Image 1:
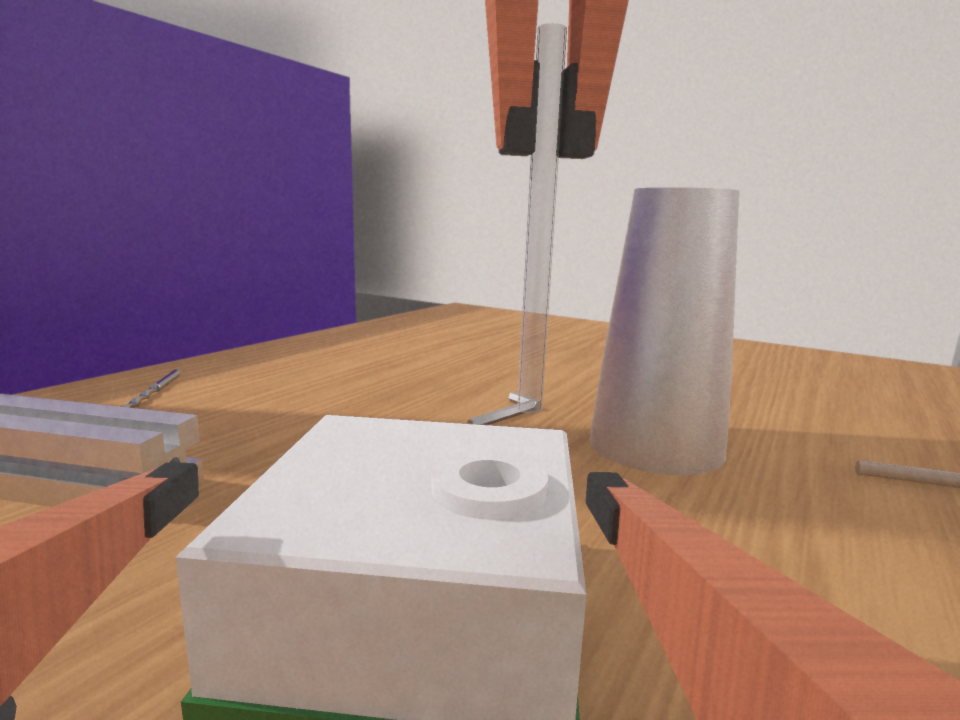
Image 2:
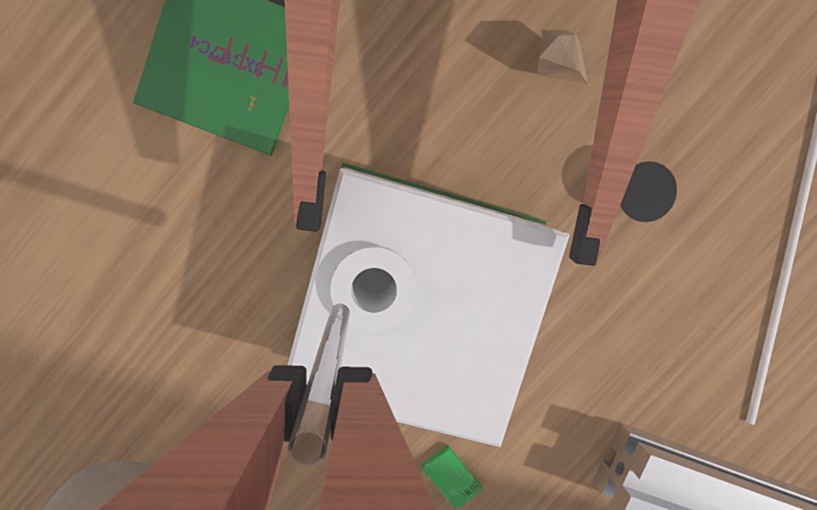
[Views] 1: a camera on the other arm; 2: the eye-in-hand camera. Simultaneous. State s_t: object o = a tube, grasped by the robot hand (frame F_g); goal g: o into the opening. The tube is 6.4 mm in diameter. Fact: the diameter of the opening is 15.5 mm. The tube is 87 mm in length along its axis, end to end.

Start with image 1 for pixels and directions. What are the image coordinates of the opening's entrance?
[489, 473]

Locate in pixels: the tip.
[529, 409]

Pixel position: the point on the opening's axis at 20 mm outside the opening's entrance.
[492, 397]

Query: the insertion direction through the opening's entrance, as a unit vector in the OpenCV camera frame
[-0.03, 0.97, 0.25]

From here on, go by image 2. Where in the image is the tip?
[340, 313]

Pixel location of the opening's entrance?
[374, 290]

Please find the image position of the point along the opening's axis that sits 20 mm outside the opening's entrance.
[374, 304]

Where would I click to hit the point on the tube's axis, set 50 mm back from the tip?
[326, 369]

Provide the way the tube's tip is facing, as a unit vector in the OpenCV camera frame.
[-0.05, -0.15, 0.99]

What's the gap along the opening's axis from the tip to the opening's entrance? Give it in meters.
0.015 m

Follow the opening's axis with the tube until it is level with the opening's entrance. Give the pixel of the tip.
[342, 302]

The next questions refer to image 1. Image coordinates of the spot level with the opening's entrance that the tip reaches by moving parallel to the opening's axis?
[526, 464]

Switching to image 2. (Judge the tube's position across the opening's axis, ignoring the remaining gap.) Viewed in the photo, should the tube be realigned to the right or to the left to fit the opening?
Right

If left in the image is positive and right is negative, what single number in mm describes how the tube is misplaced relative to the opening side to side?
+11 mm

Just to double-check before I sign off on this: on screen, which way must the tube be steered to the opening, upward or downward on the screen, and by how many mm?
Upward, 4 mm

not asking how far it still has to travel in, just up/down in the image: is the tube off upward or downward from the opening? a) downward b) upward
a

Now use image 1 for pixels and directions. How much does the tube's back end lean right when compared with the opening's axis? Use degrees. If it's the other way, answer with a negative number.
0

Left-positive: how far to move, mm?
9 mm

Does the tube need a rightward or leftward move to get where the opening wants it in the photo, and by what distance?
Leftward, 9 mm
